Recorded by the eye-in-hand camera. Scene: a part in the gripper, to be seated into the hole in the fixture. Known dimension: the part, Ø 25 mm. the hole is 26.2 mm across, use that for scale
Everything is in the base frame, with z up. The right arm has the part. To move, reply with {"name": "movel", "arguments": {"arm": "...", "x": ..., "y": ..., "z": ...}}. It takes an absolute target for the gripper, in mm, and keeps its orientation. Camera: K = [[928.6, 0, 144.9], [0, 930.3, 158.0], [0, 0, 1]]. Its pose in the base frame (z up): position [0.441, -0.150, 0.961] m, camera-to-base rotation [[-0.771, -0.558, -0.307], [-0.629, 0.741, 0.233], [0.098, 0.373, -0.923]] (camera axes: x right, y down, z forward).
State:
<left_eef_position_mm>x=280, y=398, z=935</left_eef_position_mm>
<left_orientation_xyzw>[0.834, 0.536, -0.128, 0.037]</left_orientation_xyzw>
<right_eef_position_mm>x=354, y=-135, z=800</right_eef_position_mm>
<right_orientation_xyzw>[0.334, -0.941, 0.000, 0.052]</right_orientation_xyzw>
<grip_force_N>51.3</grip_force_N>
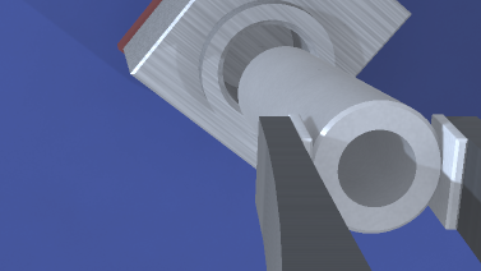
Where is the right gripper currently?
x=354, y=-135, z=800
